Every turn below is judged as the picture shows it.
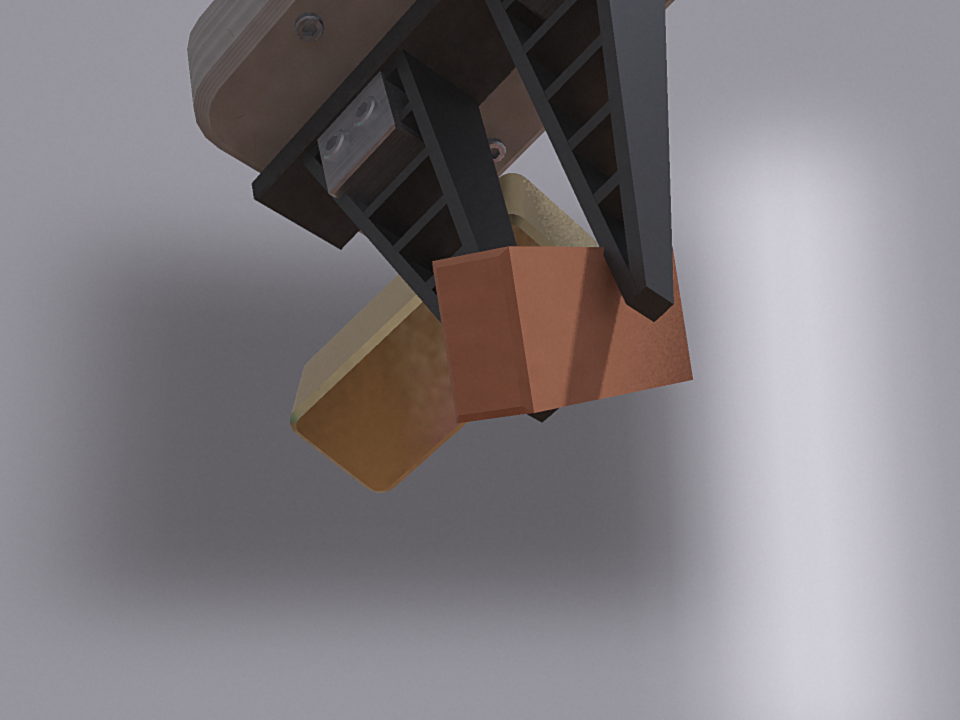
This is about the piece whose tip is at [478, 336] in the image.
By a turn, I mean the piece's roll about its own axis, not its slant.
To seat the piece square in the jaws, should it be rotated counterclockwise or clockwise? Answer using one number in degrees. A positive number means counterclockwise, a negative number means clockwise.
31.2
